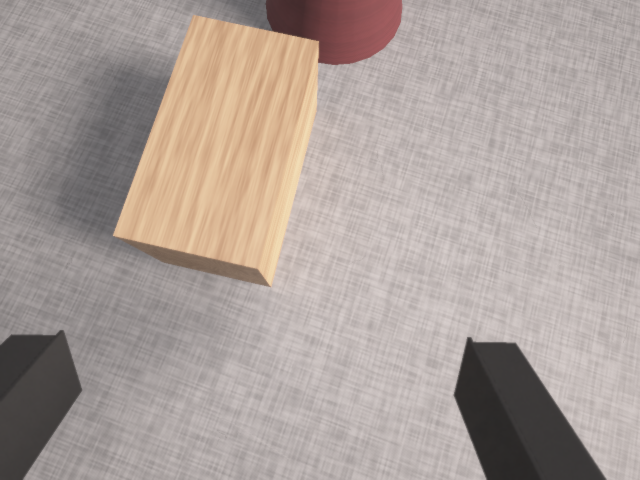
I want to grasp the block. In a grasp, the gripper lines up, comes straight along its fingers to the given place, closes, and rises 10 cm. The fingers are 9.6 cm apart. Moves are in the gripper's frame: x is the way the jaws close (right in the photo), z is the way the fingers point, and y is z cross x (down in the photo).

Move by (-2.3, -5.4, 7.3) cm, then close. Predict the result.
It's held firmly, and lifts cleanly.
